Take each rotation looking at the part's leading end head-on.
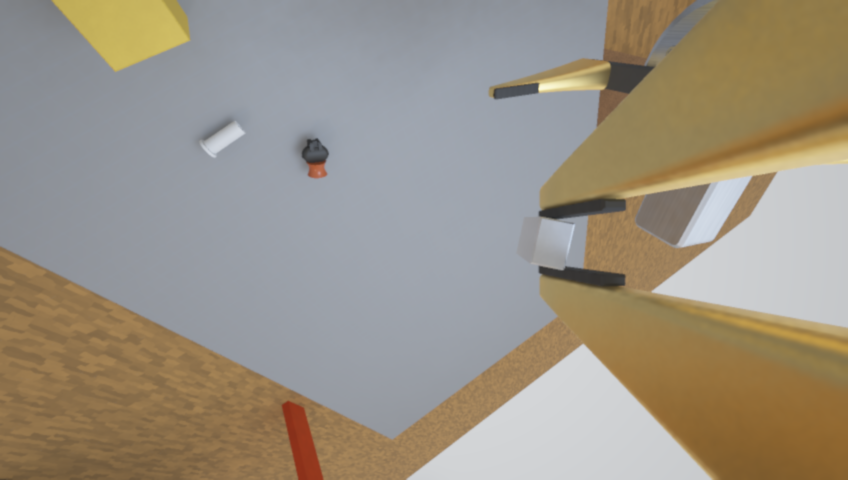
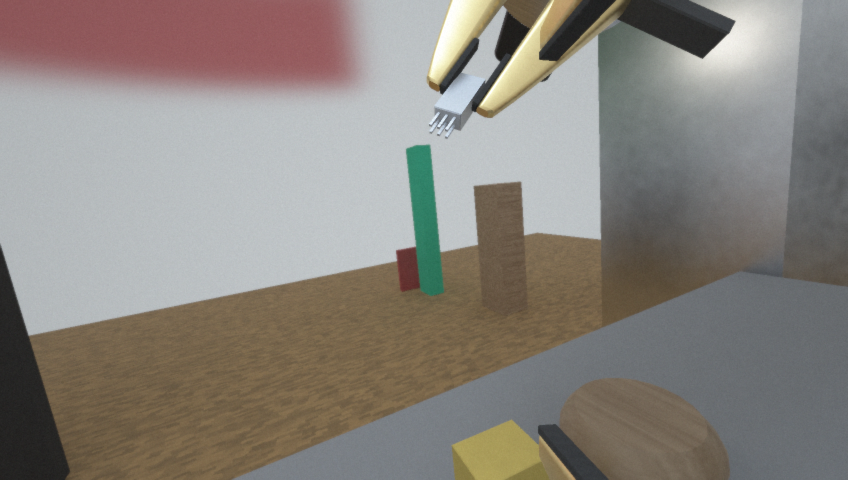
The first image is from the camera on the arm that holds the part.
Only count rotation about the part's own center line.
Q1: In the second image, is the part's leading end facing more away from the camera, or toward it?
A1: Toward
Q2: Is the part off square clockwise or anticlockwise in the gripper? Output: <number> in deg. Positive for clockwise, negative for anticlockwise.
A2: -11
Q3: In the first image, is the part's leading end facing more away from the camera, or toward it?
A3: Away
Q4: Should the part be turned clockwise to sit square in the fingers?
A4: Yes
